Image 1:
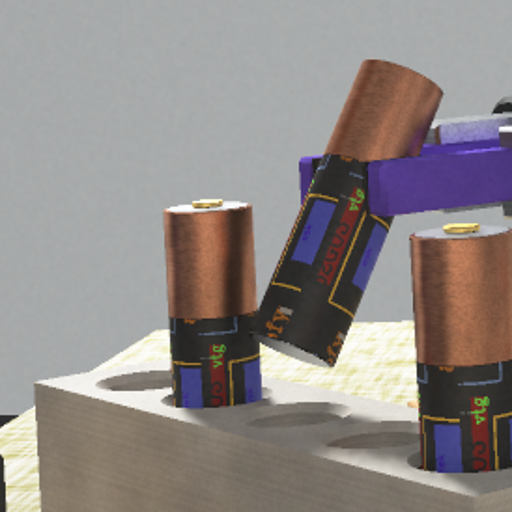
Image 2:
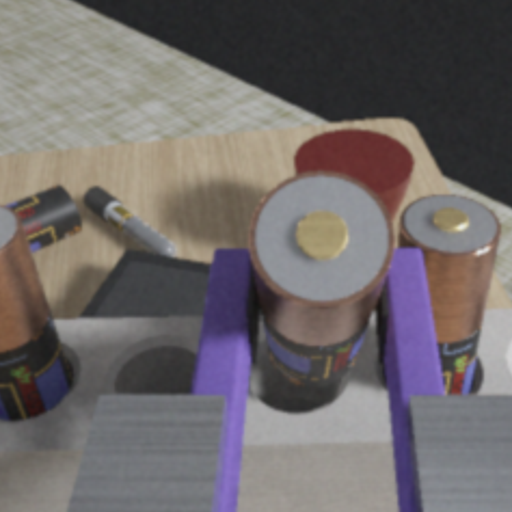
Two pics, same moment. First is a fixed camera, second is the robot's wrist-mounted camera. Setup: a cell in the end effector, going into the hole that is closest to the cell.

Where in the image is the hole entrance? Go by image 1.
[293, 414]

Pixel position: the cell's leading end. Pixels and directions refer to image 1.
[290, 351]

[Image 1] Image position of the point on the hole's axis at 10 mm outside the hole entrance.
[291, 370]

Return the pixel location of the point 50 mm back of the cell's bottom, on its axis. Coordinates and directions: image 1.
[372, 153]

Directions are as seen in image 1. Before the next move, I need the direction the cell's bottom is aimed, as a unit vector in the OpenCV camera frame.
[-0.35, 0.88, -0.32]

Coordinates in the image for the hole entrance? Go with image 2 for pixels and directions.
[295, 371]

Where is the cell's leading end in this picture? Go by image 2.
[313, 342]

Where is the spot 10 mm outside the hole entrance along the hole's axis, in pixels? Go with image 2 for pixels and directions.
[294, 343]

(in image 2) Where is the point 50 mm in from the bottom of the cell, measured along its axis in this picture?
[318, 278]

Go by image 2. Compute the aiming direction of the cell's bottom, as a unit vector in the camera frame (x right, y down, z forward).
[-0.02, 0.32, 0.95]

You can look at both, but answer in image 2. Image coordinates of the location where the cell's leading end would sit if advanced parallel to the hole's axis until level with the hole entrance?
[313, 379]

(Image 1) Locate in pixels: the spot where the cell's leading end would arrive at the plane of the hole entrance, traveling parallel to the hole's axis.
[293, 409]

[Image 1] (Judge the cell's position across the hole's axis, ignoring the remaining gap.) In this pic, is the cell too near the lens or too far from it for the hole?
Too far

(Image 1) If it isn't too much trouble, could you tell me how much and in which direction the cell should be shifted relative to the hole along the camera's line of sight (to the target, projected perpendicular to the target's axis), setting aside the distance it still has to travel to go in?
5 mm toward the camera

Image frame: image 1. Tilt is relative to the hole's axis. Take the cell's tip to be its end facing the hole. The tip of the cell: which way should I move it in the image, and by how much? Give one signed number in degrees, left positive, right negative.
-25°

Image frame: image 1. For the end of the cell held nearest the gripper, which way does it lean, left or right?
right

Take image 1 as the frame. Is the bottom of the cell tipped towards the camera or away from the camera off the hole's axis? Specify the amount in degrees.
towards, 18°

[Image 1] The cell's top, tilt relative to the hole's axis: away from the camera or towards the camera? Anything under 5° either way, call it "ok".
away

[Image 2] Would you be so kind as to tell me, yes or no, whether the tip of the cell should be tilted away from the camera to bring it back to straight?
No

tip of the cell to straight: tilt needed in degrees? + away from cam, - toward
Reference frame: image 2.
-31°

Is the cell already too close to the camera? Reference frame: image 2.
Yes

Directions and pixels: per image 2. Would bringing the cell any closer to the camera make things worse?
Yes
